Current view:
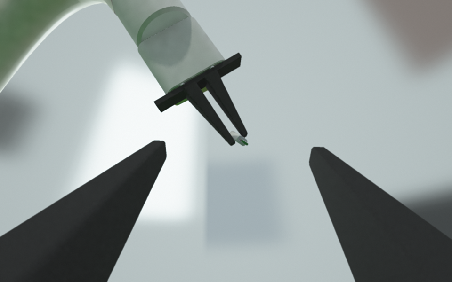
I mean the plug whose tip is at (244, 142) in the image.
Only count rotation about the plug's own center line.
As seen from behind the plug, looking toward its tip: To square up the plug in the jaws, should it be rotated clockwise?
no
